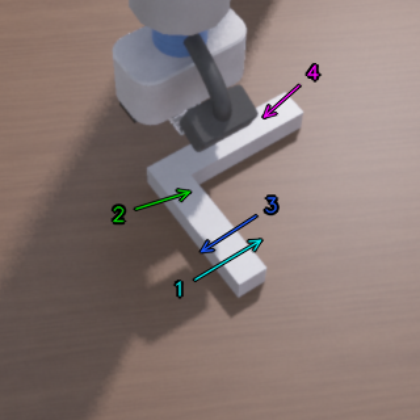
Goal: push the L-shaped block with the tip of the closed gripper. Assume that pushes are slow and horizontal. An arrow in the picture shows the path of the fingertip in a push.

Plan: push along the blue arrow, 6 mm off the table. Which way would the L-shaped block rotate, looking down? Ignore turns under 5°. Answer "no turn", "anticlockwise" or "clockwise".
clockwise
